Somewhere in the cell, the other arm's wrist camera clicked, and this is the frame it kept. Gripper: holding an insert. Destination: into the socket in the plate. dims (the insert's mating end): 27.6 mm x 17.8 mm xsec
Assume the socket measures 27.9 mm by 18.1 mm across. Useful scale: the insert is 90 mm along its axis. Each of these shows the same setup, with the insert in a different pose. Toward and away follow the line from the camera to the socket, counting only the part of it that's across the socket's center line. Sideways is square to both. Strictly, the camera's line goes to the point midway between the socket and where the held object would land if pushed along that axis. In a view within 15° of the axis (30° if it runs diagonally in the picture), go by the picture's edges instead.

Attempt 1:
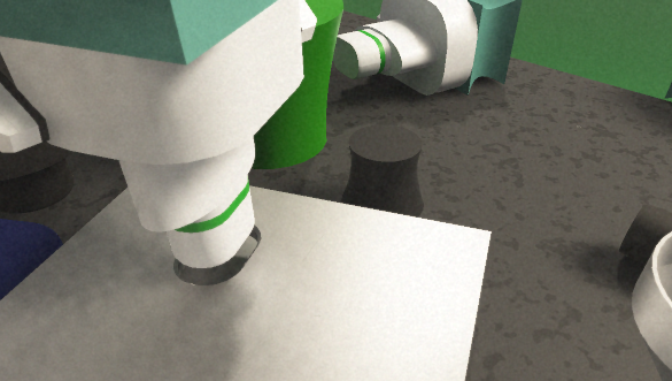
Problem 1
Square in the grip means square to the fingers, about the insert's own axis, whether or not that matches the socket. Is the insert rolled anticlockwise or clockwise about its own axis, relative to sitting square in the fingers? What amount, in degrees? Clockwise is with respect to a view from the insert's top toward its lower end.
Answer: Anticlockwise, 23 degrees

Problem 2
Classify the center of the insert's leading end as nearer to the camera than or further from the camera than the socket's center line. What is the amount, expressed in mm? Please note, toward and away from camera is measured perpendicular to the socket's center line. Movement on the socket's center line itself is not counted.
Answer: 0.0 mm

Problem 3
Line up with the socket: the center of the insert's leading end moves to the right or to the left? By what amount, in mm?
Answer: 0.0 mm

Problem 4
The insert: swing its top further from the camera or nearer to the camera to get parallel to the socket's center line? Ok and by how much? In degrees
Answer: 0 degrees

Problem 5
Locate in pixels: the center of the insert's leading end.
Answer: [215, 237]

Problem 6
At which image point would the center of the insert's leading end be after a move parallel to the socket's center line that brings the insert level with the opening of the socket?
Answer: [218, 249]

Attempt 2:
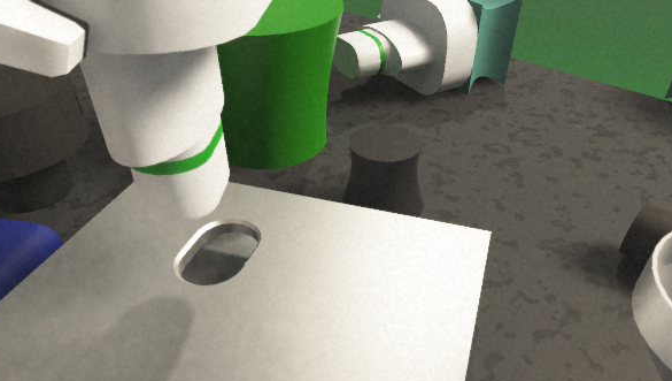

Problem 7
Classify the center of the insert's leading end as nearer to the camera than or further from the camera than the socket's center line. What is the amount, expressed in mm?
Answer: Nearer, 6.1 mm

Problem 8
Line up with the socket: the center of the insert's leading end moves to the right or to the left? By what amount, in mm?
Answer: Right, 3.9 mm

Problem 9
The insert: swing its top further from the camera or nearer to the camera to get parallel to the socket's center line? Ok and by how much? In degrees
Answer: Nearer, 2 degrees

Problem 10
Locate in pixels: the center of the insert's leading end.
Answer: [188, 191]

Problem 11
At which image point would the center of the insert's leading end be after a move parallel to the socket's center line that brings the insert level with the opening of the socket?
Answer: [208, 266]
